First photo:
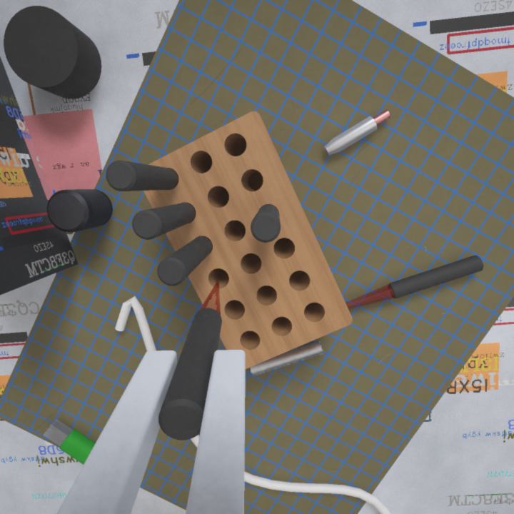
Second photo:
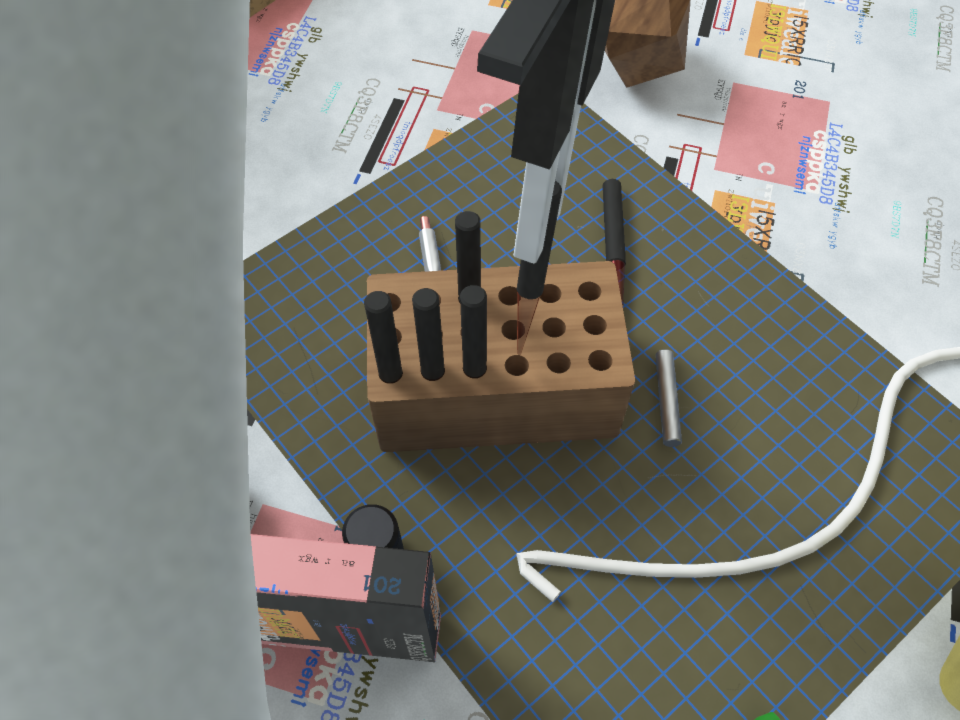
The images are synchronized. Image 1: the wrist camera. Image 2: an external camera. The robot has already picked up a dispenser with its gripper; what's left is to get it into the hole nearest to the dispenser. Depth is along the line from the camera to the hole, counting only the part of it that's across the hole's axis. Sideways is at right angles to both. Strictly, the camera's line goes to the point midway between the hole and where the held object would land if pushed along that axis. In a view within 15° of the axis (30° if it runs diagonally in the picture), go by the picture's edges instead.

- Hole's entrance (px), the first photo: (218, 278)
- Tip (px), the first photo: (217, 284)
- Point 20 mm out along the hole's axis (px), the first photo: (212, 288)
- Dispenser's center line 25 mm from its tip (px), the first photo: (212, 301)
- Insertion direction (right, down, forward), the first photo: [0.04, -0.18, 0.98]
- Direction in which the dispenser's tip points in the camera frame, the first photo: [-0.04, -0.22, 0.97]
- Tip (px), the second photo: (519, 353)
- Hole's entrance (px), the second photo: (516, 365)
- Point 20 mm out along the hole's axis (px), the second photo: (518, 342)
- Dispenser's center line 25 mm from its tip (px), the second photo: (524, 320)
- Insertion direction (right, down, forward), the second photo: [0.00, 0.50, 0.87]
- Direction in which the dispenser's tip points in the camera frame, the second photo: [-0.06, 0.55, 0.83]
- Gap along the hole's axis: 10.0 mm
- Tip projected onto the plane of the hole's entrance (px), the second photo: (518, 364)
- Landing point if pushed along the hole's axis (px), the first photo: (220, 279)

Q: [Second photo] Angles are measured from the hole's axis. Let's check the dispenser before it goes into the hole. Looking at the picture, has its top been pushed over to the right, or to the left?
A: Right

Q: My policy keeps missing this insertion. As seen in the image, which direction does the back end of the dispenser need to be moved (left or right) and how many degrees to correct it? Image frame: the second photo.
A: Left, 3 degrees

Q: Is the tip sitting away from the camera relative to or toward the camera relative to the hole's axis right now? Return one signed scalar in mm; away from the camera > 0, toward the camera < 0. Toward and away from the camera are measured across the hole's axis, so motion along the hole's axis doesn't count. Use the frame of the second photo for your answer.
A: +0.7

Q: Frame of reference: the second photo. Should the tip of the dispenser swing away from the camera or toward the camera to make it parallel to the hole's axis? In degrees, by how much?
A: 4° away

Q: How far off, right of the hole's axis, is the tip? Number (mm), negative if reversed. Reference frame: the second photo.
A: +0.7
